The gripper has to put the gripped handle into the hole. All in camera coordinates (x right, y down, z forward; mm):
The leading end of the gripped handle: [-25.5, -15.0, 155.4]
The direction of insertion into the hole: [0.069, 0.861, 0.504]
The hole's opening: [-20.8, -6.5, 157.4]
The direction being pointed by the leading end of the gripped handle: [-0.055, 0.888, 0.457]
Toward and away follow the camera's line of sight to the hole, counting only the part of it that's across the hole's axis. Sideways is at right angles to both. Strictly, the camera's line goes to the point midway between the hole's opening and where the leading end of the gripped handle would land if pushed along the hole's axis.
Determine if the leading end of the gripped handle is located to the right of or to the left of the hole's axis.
Left
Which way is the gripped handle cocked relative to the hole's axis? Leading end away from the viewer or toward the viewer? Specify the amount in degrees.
2° toward
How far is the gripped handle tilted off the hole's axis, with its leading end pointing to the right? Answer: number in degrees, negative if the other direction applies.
-8
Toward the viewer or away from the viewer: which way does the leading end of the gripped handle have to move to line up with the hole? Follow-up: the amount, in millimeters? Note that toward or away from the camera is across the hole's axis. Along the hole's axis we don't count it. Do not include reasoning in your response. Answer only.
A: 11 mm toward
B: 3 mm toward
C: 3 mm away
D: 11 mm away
B
